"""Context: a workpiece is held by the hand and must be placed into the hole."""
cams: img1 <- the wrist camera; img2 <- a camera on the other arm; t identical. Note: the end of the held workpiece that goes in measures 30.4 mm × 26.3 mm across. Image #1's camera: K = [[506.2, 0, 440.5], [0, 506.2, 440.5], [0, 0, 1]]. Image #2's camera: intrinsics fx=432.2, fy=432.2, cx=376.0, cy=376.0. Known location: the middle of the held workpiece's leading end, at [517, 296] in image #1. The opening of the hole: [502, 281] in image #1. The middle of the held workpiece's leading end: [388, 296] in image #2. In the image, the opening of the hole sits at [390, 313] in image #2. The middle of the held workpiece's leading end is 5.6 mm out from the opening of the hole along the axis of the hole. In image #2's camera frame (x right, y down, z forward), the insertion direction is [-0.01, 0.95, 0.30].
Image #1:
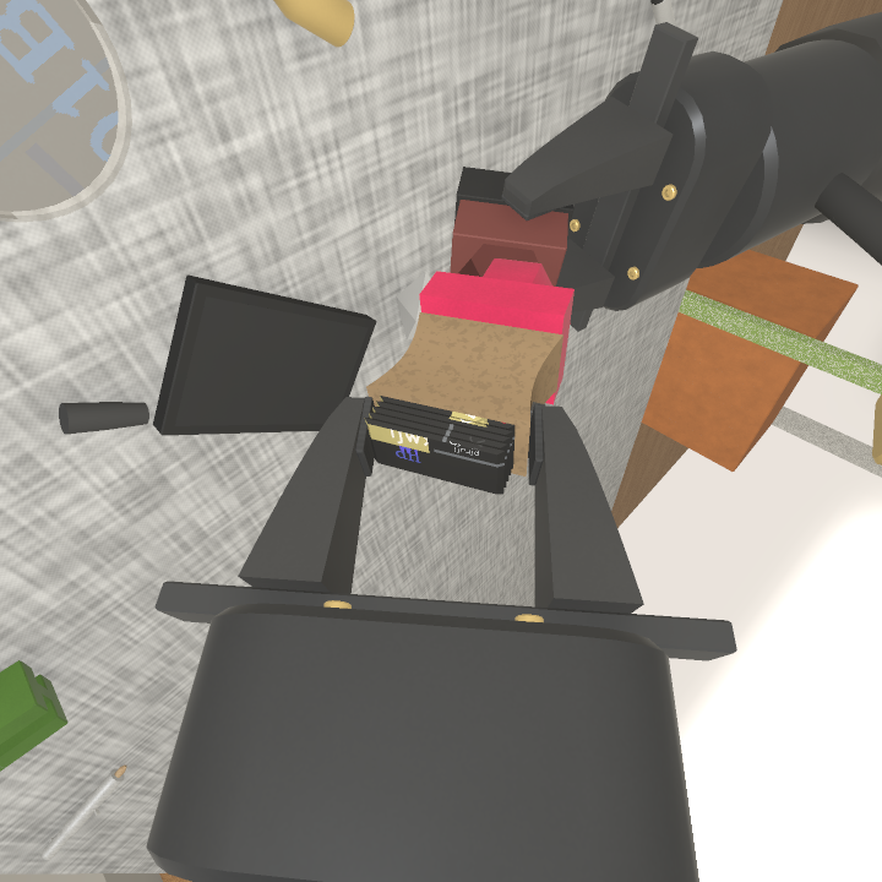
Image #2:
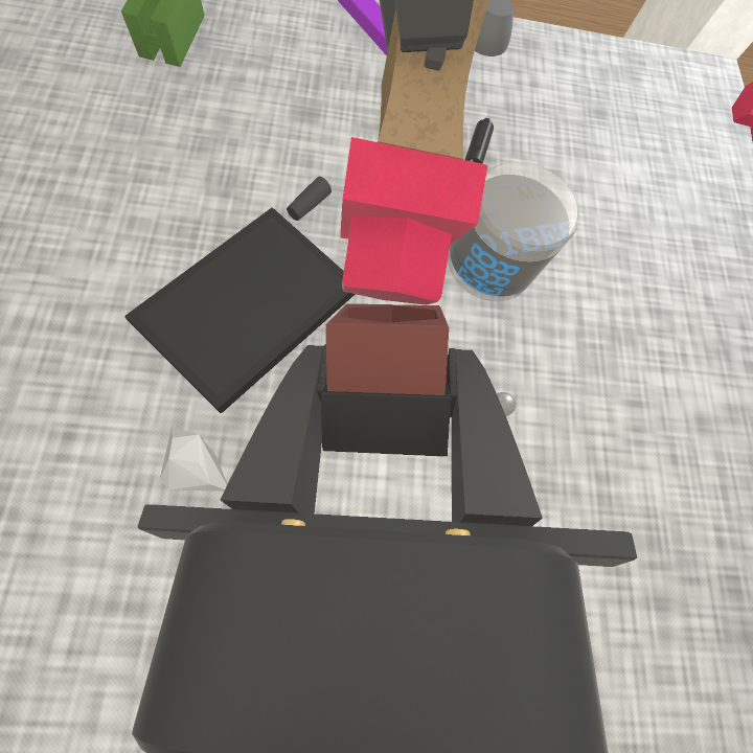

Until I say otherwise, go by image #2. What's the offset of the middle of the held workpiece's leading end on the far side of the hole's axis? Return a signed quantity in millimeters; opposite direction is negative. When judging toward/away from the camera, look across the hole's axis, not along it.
-5.6
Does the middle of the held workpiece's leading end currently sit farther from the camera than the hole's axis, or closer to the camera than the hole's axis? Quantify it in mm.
5.6 mm closer
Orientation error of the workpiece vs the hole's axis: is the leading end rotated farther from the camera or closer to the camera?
Closer
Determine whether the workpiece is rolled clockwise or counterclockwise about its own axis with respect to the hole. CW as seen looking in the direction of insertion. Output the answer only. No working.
Counterclockwise
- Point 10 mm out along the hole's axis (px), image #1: [499, 302]
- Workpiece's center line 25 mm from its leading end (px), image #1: [494, 339]
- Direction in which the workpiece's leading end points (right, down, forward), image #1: [0.37, -0.70, 0.61]
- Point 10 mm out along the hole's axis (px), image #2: [390, 278]
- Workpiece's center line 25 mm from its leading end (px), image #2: [402, 204]
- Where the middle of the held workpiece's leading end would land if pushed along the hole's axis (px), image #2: [387, 316]
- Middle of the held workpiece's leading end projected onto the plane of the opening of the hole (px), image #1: [518, 285]
